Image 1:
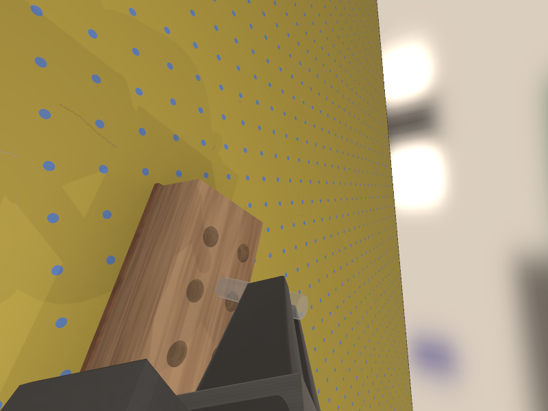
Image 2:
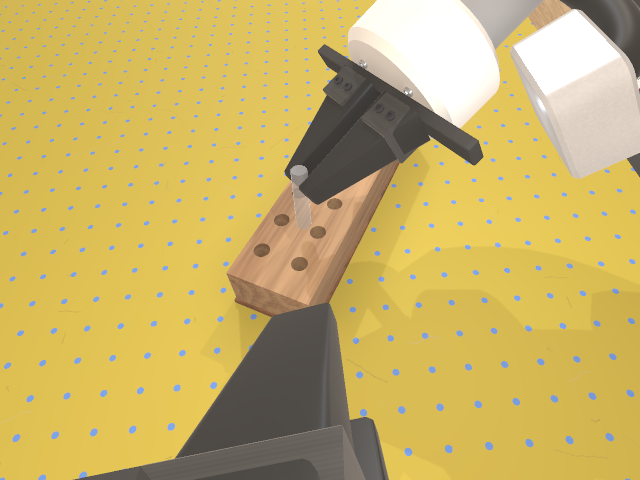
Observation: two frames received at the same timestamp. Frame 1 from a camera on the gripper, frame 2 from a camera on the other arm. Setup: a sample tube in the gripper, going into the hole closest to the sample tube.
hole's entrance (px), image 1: (195,290)
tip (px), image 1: (222,286)
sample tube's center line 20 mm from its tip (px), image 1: (260,296)
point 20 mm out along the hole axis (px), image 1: (232,295)
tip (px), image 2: (303,224)
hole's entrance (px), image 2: (317,232)
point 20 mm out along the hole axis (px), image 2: (315,209)
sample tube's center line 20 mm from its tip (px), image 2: (301,197)
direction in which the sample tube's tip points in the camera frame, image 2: [0.02, 0.68, 0.73]
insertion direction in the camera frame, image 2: [0.04, 0.60, 0.80]
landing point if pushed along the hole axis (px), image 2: (305,233)
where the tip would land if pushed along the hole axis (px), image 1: (208,285)
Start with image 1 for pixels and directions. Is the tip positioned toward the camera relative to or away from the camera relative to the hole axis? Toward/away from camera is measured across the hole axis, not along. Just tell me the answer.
away
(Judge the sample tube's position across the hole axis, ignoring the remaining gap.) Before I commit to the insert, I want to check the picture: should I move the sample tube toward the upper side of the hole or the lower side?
Move it toward the lower side in the picture.
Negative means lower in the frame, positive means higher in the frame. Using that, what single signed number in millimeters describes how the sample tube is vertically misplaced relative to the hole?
+3 mm
